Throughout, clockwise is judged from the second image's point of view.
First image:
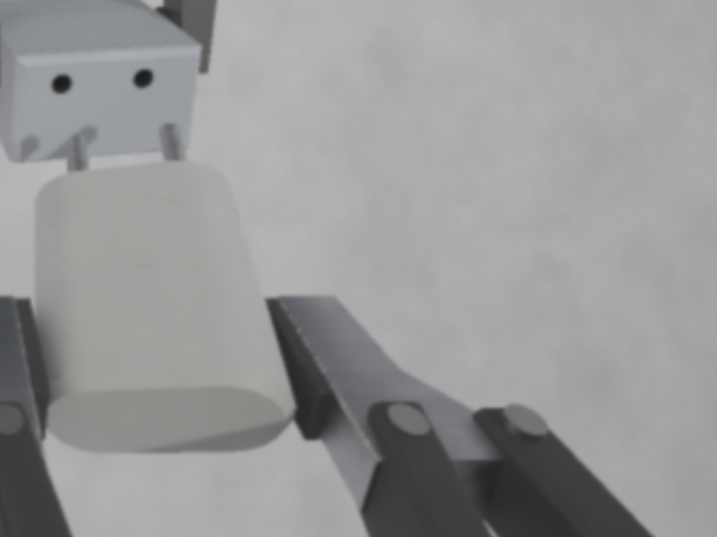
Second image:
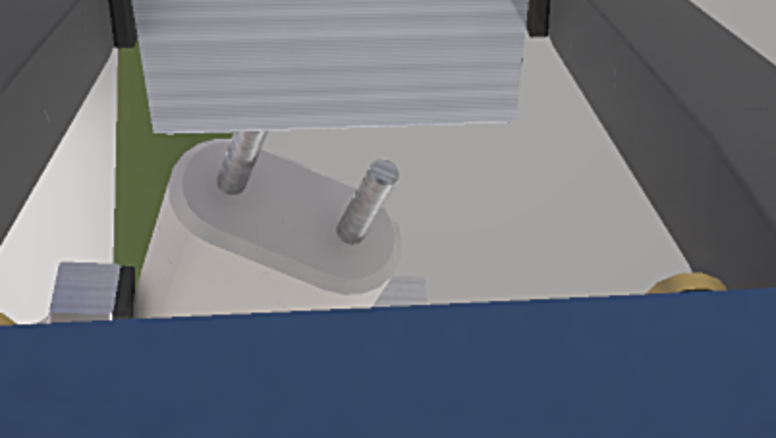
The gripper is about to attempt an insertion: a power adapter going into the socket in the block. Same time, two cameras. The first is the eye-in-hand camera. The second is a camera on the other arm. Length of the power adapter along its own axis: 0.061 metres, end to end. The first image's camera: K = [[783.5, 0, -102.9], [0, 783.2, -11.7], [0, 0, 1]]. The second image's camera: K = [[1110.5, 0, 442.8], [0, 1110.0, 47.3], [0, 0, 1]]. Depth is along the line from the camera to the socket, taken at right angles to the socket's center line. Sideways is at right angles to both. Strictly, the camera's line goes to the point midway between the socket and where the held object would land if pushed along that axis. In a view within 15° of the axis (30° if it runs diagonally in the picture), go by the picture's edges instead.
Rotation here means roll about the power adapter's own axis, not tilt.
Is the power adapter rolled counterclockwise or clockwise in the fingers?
Clockwise

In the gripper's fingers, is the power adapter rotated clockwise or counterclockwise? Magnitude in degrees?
Clockwise, 17.2°
